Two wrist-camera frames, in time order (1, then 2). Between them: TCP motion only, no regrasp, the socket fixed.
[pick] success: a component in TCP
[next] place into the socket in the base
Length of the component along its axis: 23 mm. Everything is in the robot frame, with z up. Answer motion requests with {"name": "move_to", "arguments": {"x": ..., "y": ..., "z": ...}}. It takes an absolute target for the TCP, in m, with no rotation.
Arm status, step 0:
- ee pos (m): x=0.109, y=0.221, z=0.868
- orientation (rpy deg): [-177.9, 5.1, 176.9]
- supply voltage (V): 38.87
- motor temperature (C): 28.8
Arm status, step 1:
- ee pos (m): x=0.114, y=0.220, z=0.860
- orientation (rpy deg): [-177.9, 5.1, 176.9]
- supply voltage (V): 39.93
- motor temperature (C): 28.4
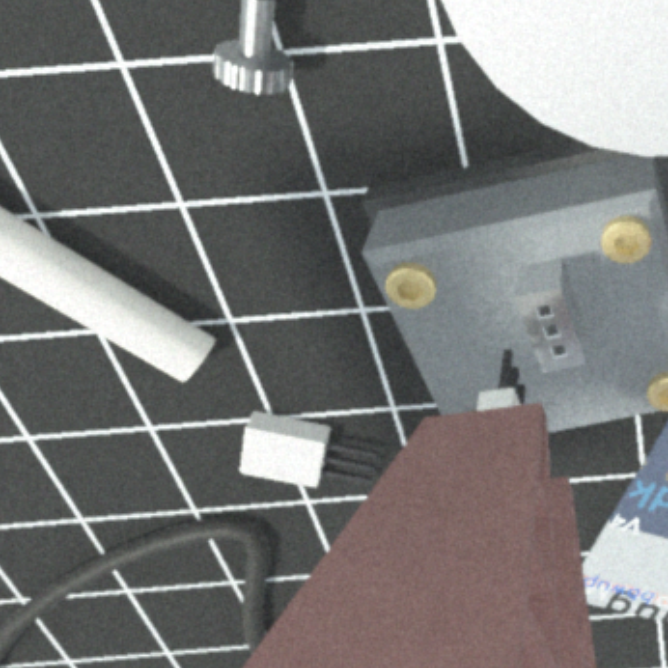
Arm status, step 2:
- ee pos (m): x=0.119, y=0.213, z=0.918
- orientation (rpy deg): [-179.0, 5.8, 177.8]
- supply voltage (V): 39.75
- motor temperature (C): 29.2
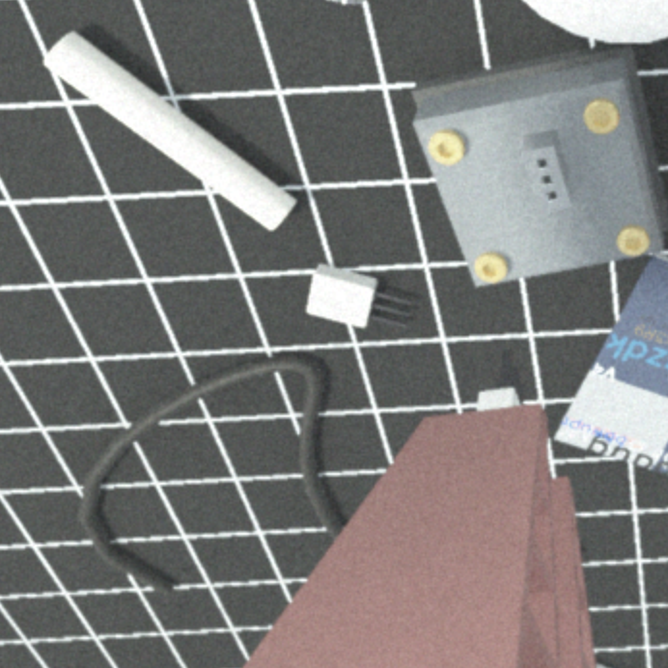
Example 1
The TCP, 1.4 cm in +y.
{"name": "move_to", "arguments": {"x": 0.119, "y": 0.227, "z": 0.918}}
